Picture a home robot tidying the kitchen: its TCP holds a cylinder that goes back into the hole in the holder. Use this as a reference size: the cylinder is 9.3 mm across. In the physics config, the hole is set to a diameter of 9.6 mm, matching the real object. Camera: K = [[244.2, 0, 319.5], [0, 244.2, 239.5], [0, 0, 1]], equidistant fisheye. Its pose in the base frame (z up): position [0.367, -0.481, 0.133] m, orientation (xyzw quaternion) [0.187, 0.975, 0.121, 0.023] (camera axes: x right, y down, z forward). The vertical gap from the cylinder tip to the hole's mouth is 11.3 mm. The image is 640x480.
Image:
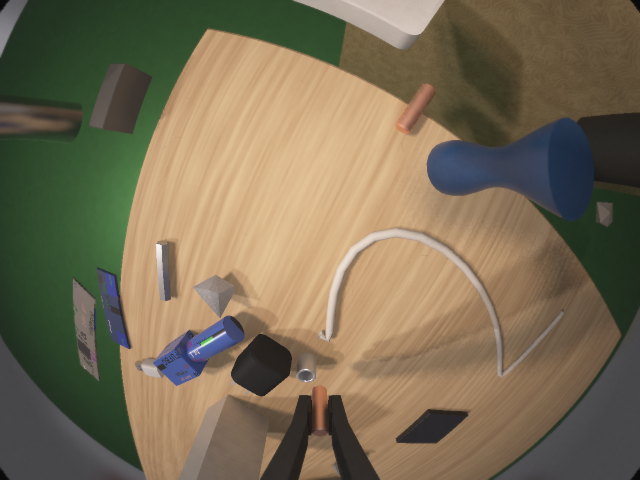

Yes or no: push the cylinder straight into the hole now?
No. Shift the cylinder 9 mm left. Then slide it straight in.
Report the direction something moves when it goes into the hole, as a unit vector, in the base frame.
[0.00, 0.00, -1.00]
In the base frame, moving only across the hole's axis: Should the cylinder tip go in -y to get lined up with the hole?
yes
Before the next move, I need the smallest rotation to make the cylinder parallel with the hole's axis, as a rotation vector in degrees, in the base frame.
[0, 1, 0]
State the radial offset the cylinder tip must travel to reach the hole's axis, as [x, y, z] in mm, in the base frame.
[8.0, -3.4, 0.0]
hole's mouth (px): (306, 376)
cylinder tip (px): (319, 389)
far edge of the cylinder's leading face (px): (319, 392)
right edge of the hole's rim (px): (313, 376)
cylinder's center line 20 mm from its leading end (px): (319, 414)
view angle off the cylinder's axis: 49 degrees
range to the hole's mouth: 16.8 cm
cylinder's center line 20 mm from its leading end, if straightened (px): (319, 414)
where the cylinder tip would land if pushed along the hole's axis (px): (319, 376)
